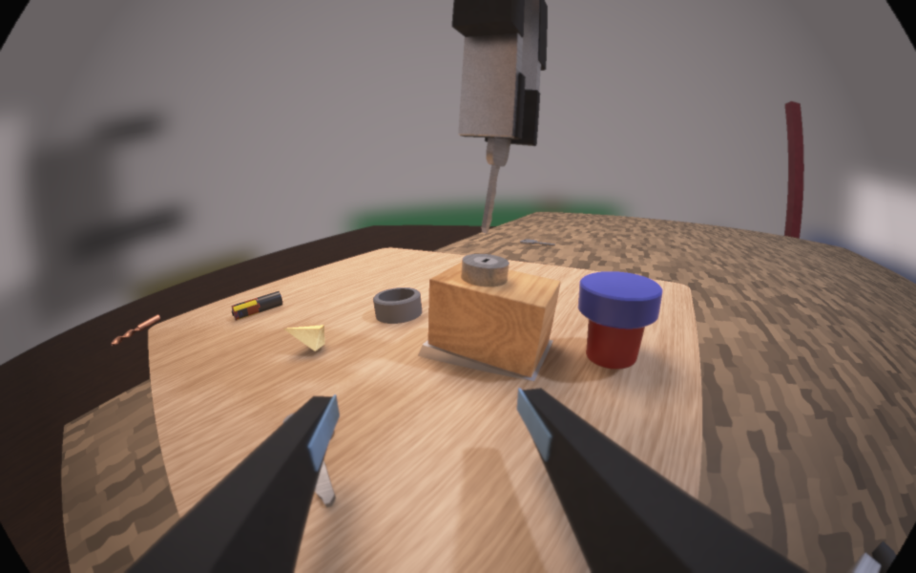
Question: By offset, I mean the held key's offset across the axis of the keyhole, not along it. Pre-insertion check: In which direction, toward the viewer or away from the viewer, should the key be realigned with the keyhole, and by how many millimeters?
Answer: Away from the viewer, 3.9 mm

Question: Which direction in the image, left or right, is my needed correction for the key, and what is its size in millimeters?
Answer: Right, 1.5 mm

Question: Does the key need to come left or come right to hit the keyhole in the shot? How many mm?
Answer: Right, 1.5 mm

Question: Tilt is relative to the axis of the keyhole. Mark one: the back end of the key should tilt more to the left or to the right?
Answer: left

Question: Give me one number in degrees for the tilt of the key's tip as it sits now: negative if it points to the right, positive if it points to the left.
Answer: +4.7°

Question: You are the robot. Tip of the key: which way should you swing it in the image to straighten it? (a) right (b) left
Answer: a
